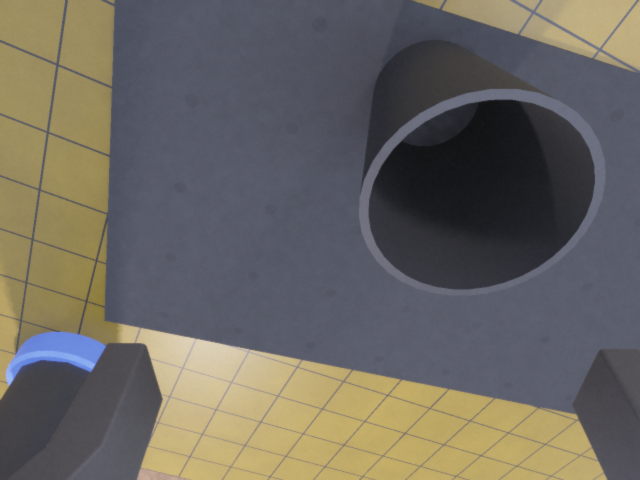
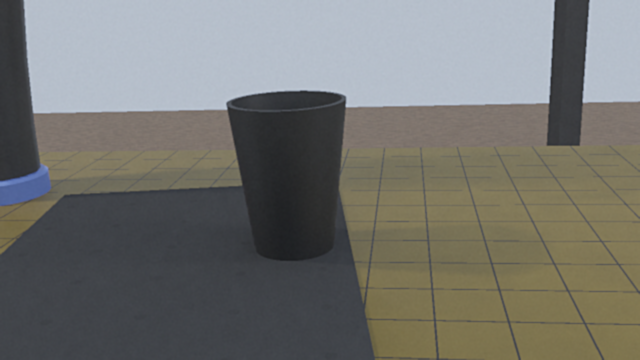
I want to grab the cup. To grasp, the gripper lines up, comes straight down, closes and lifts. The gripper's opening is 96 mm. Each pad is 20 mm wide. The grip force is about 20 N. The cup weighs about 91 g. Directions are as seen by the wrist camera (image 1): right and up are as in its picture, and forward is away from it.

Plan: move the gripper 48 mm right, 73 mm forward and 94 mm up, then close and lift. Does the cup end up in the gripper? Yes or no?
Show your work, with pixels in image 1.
Open fingertips: [350, 68] and [608, 70]
Their height above the table: 81 mm
Way in: clear.
The fingers overlap it by 33 mm from their tips.
They meet a corner or a slope.
That's too steep for friction to hold.
Answer: No

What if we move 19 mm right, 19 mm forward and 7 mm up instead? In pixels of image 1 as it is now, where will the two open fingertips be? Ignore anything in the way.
[251, 328] and [616, 333]

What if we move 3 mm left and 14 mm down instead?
[141, 437] and [571, 443]

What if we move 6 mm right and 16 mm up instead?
[184, 301] and [613, 306]

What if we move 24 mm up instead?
[155, 266] and [584, 271]
